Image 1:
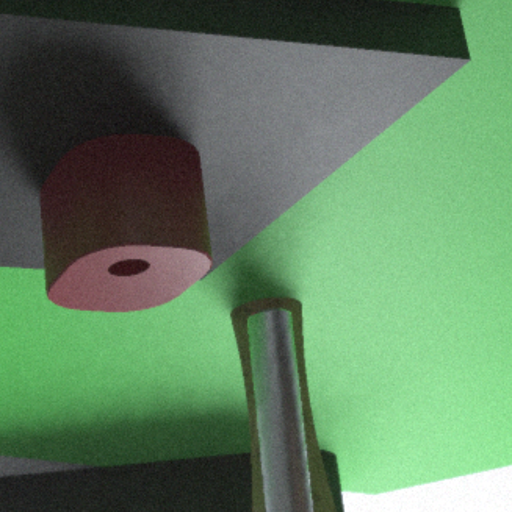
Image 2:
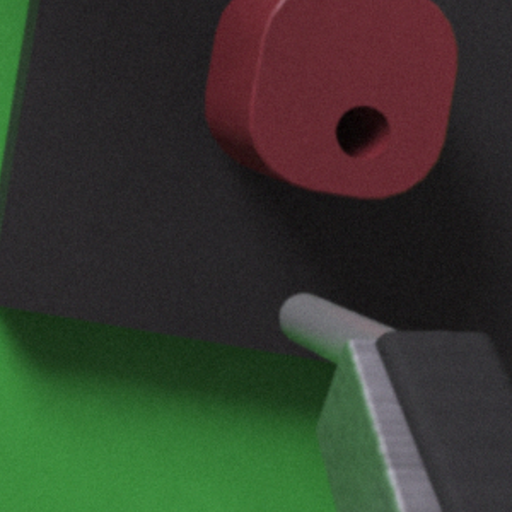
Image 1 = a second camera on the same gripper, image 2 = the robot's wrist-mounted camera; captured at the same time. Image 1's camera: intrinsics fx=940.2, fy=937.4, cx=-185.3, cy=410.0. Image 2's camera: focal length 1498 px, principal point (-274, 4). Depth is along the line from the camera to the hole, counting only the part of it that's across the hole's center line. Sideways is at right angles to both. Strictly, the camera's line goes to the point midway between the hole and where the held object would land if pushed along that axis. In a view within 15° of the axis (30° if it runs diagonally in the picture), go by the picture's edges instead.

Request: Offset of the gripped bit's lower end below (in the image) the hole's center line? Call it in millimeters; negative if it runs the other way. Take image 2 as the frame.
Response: 23.8
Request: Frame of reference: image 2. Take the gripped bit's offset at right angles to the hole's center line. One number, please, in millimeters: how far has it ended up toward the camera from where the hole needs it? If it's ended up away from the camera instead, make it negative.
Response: +3.9 mm
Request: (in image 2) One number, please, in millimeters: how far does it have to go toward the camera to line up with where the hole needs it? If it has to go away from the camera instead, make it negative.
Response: -3.9 mm
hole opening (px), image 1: (128, 267)
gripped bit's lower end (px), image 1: (268, 313)
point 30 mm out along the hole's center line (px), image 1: (144, 434)
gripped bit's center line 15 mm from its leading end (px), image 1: (279, 412)
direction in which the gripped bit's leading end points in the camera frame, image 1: [0.01, -0.97, 0.23]
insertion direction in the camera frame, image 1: [0.01, -0.96, 0.29]
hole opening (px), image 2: (363, 132)
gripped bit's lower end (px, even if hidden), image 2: (303, 318)
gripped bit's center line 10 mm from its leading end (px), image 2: (334, 332)
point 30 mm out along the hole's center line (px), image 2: (468, 161)
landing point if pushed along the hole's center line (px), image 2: (257, 288)
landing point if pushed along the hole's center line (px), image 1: (254, 209)
